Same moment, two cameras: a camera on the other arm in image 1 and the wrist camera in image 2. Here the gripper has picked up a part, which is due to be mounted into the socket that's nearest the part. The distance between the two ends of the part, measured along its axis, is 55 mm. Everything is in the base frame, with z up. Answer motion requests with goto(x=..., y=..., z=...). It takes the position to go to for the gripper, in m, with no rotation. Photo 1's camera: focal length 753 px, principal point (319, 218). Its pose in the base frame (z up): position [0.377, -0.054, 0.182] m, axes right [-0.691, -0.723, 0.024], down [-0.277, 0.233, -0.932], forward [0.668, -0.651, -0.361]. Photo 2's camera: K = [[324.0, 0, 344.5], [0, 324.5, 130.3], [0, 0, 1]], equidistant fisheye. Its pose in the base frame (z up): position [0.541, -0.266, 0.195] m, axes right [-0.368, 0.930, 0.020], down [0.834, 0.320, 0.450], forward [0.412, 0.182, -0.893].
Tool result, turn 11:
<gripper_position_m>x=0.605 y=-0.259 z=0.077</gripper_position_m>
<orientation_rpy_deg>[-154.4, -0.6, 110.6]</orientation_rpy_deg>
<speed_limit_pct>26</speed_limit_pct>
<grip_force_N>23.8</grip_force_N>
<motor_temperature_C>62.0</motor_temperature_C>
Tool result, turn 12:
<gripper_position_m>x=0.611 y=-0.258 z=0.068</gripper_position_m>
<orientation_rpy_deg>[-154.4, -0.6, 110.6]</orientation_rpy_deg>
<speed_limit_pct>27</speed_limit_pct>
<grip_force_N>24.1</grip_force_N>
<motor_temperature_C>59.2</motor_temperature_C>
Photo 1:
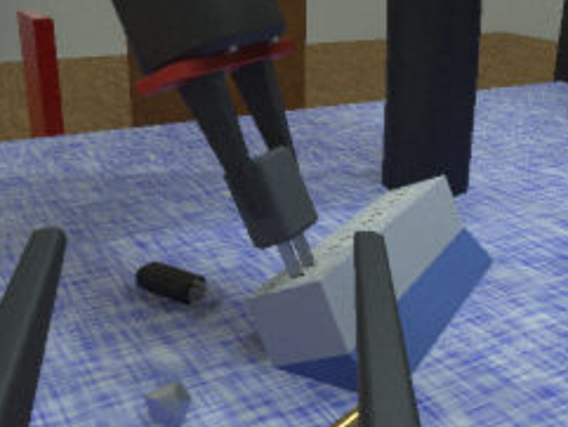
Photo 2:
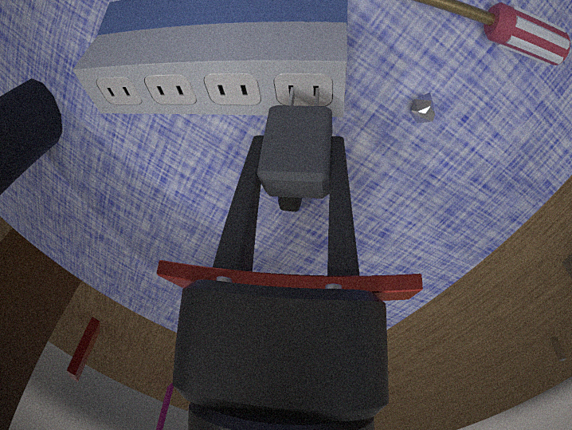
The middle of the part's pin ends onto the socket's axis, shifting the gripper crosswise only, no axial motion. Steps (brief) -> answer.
Now at x=0.611 y=-0.258 z=0.068
Move by x=0.001 y=-0.001 z=0.000
x: 0.611 + 0.001 = 0.612
y: -0.258 - 0.001 = -0.259
z: 0.068 + 0.000 = 0.068
Final answer: goto(x=0.612, y=-0.259, z=0.068)
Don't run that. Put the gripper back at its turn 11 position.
goto(x=0.605, y=-0.259, z=0.077)
